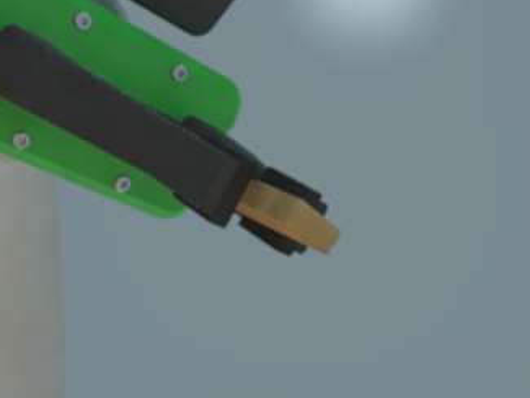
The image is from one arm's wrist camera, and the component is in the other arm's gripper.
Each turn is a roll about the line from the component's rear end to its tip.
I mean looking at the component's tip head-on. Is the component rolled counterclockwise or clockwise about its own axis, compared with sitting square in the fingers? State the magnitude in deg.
clockwise, 11°
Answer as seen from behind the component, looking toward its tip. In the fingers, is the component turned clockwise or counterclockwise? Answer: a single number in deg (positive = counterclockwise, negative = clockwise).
11
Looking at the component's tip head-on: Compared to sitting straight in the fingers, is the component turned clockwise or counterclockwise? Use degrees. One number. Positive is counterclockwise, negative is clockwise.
-11
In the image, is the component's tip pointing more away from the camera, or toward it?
toward
